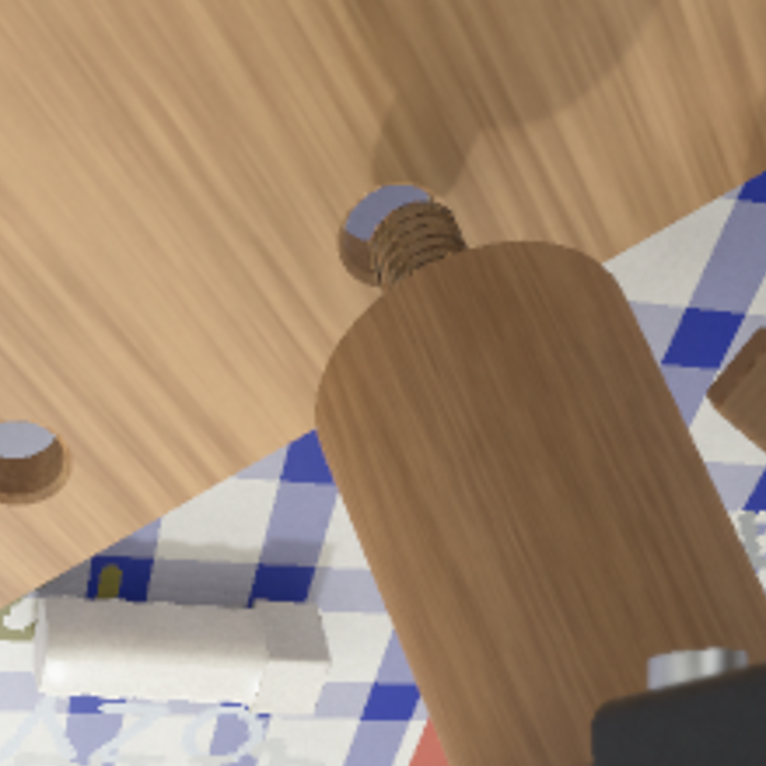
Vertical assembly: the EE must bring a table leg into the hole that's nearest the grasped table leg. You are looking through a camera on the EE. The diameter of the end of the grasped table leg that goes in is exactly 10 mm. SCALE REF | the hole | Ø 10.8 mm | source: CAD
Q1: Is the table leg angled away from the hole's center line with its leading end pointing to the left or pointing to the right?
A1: left
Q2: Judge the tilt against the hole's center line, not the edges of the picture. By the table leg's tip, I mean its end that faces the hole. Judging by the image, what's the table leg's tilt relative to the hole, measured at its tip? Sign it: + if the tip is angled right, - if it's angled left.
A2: -3.4°
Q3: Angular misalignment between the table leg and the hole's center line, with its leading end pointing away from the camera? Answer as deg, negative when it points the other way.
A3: -6.9
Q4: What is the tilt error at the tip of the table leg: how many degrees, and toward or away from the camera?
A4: 6.9° toward the camera
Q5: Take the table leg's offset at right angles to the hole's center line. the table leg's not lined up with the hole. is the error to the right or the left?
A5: to the right
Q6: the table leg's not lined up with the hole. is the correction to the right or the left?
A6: to the left
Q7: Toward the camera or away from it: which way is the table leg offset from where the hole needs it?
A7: Toward
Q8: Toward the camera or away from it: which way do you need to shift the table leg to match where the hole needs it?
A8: Away
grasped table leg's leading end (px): [411, 239]
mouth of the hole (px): [394, 236]
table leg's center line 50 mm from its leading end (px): [572, 608]
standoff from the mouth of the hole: 5 mm
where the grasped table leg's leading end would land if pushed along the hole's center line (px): [402, 212]
